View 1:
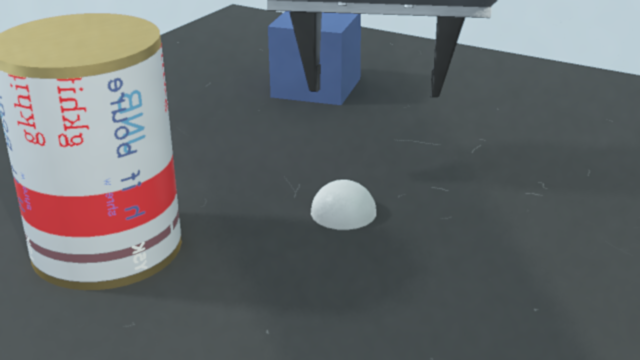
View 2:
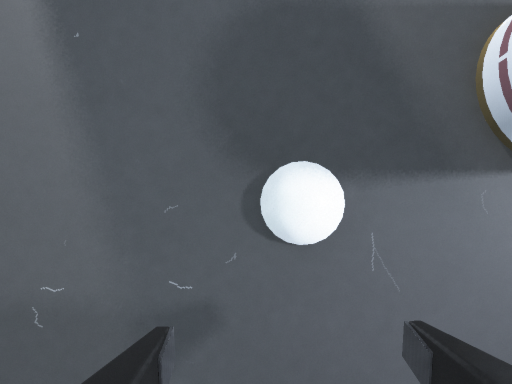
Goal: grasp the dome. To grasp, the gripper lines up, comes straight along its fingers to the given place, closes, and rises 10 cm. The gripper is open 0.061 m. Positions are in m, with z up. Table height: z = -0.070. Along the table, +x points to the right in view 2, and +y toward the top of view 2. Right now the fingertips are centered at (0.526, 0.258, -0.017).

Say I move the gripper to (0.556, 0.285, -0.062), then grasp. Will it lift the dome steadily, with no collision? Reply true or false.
false

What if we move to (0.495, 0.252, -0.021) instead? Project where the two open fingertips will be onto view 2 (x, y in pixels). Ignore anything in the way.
(60, 362) and (283, 357)

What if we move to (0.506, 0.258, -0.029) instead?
(114, 331) and (318, 326)
